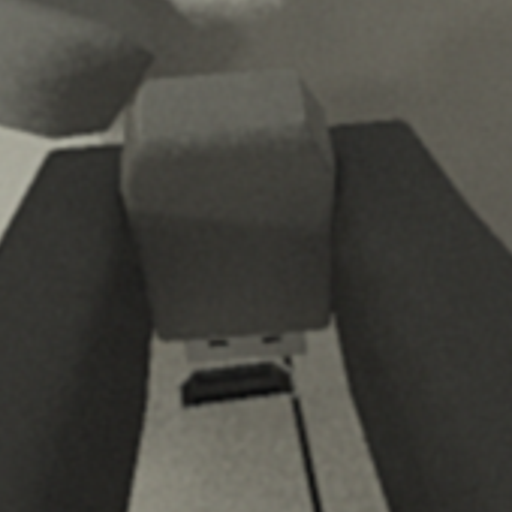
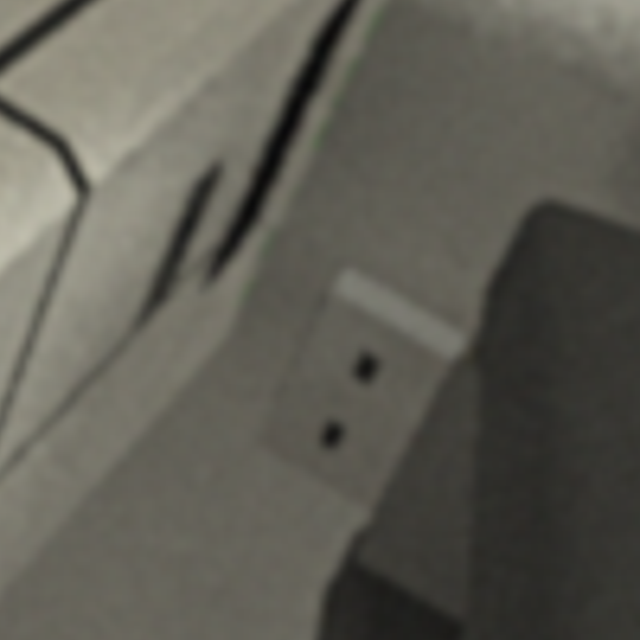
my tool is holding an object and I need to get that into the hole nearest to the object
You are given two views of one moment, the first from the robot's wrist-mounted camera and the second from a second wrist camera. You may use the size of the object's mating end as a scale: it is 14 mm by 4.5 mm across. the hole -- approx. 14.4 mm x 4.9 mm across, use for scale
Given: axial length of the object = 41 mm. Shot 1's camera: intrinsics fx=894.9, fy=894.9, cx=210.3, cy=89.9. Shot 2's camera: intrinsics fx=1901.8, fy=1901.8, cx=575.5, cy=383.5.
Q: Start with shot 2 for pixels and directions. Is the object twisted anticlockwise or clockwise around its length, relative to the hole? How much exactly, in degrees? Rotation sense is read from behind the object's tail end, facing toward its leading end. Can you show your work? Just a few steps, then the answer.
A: Across its leading end, its midline runs from x=269, y=424 to x=342, y=268
Matched to the hole, that would run from x=273, y=419 to x=338, y=273
So it's rolled about 5° clockwise
Answer: Clockwise, 5°
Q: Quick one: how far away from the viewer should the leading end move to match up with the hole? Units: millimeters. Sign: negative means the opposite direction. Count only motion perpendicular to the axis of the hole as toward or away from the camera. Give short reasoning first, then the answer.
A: Shot 2: leading end at x=305, y=349, hole at x=178, y=245
Shot 1: leading end at x=245, y=343, hole at x=236, y=382
Let g be the gap along the axis, d the offset away from shot 2's camera, and s the offset downward in shot 2
s ≈ 1.2 mm
In shot 2 it looks 10.0 mm out along the axis: 0.98 g + 0.18 d = 10.0
In shot 1 it looks 4.5 mm out along the axis: 0.47 g + 0.7 d - 0.54 s = 4.5
Solving: g = 10.1 mm, d = 0.6 mm
Answer: -0.6
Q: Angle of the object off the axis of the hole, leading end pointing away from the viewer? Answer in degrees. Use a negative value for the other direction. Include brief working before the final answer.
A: If it were straight, the object would be seen about 84° from end-on
It's seen about 83° from end-on
Its tail end leans 84 - 83 = 1° toward the viewer, so its leading end points away from the viewer
Answer: 1
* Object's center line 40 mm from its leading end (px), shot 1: x=221, y=108
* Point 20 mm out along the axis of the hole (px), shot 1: x=233, y=294
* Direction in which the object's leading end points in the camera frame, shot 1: [0.08, 0.71, 0.70]
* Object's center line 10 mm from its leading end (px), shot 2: x=441, y=430
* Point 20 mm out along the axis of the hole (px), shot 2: x=447, y=418
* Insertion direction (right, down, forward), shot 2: [-0.84, -0.54, -0.03]
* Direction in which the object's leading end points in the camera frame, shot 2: [-0.86, -0.51, 0.00]
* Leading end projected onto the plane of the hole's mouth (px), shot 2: x=169, y=262
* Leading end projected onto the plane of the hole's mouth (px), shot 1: x=246, y=384
